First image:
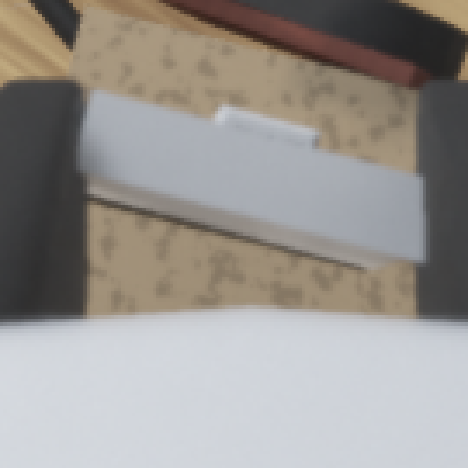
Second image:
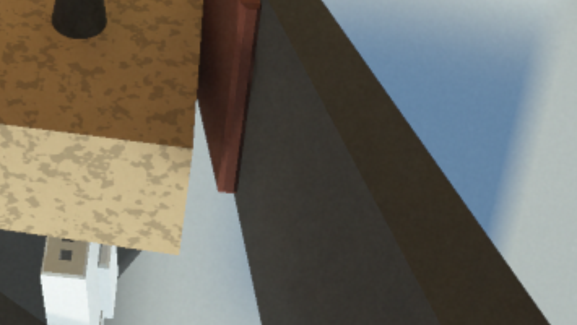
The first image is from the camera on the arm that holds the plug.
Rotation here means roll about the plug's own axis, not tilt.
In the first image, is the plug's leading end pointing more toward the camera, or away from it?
away

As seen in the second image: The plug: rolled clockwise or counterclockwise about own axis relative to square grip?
counterclockwise

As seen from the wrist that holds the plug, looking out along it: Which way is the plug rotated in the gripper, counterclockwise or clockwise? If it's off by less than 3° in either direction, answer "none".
clockwise
